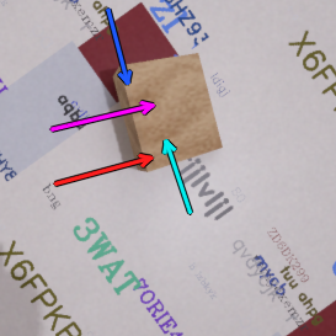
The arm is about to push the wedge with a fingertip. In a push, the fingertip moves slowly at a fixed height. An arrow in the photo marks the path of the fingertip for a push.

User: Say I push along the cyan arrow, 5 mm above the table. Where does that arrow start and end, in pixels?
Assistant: From [190, 212] to [166, 141]

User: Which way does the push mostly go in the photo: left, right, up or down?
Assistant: up

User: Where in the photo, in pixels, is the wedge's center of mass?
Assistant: [159, 113]

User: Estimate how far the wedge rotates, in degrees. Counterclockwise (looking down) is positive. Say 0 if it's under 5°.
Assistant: 0
